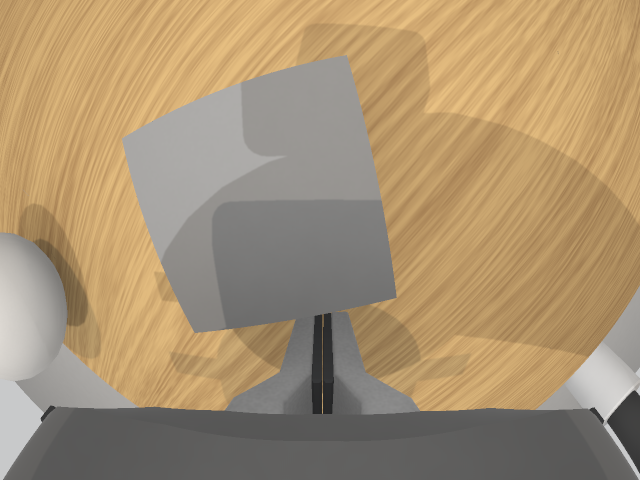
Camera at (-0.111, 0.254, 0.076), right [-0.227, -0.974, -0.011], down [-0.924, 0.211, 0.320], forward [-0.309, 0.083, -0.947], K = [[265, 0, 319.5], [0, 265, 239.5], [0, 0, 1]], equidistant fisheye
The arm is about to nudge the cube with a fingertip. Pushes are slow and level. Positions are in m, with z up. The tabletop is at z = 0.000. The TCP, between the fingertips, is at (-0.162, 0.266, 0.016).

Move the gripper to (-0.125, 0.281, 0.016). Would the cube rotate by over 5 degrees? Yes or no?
Yes

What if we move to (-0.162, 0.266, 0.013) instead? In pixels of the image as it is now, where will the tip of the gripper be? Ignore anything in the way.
(322, 337)
